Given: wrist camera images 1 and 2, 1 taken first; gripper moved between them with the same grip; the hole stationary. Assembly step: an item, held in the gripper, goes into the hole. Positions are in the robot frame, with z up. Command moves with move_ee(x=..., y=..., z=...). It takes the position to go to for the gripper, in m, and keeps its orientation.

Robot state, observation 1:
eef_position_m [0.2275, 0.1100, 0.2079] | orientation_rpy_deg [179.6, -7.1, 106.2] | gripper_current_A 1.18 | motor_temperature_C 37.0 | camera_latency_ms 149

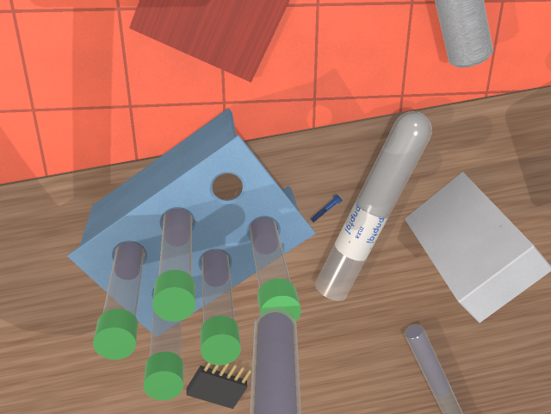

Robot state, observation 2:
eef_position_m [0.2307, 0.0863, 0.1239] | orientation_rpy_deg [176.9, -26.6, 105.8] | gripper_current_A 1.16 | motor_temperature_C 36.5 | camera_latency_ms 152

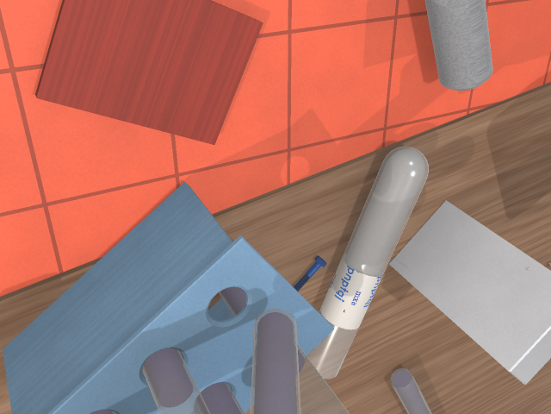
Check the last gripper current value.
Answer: 1.16 A

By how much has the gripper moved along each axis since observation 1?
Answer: [0.0032, -0.0237, -0.0840]
